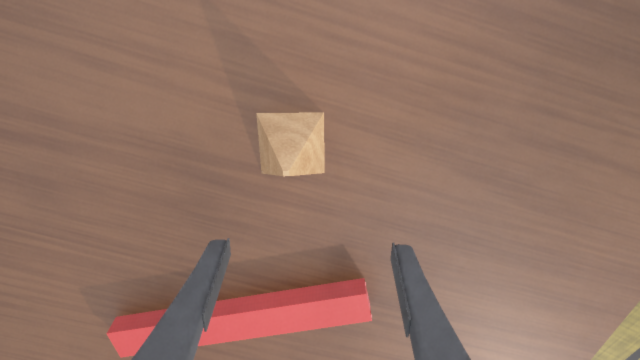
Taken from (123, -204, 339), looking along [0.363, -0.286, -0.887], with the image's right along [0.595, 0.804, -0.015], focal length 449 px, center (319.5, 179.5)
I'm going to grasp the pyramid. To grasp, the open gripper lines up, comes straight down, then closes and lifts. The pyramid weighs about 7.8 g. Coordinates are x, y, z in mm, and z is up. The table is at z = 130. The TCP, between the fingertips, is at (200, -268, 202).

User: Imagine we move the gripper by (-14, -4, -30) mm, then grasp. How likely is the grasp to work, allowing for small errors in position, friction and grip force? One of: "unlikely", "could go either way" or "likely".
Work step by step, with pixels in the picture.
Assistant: Open fingertips: (215, 186) and (357, 190)
Their height above the table: 42 mm
Way in: clear.
Between the pads: nothing. They close 9 mm short of it.
Answer: unlikely
